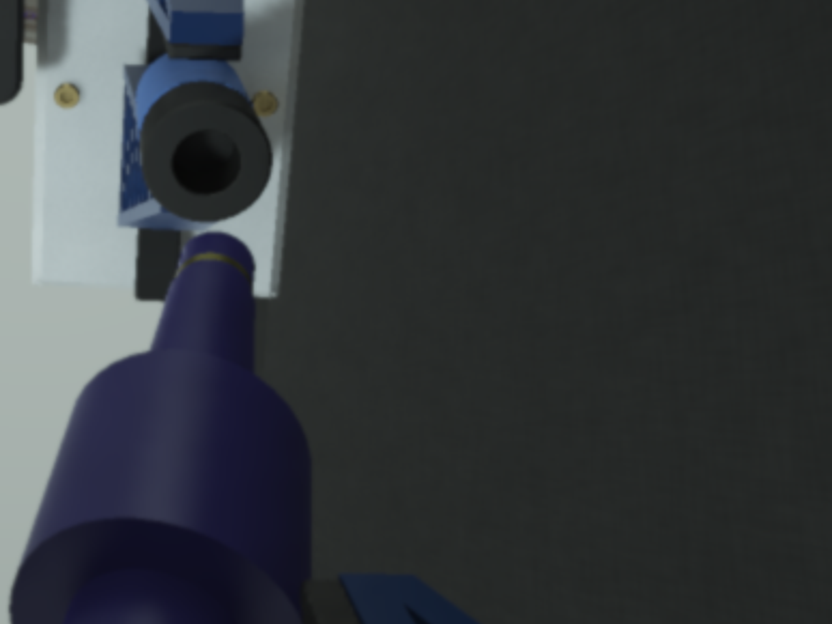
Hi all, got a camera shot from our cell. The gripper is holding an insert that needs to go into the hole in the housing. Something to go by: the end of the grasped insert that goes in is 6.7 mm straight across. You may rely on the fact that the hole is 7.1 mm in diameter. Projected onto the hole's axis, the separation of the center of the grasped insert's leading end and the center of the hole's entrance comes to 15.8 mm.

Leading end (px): (217, 262)
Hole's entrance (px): (207, 163)
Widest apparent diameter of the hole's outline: 68 px
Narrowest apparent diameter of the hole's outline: 63 px
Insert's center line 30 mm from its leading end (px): (177, 503)
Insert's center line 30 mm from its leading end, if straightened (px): (270, 482)
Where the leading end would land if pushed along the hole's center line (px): (201, 196)
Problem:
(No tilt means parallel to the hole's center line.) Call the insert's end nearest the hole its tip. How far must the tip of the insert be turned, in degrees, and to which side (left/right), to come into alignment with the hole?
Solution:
11.3 degrees, left
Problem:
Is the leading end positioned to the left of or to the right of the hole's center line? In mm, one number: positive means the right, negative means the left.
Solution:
-1.4
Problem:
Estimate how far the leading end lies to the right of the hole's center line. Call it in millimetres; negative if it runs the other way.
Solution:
-1.4
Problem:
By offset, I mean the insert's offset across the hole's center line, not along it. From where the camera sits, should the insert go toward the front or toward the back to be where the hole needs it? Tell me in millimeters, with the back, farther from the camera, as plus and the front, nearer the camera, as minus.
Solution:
-3.4 mm
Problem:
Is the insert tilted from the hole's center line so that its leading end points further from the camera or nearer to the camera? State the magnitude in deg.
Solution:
Nearer, 1.4°
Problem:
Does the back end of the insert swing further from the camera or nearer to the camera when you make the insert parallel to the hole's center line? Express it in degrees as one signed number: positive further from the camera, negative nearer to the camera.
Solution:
-1.4
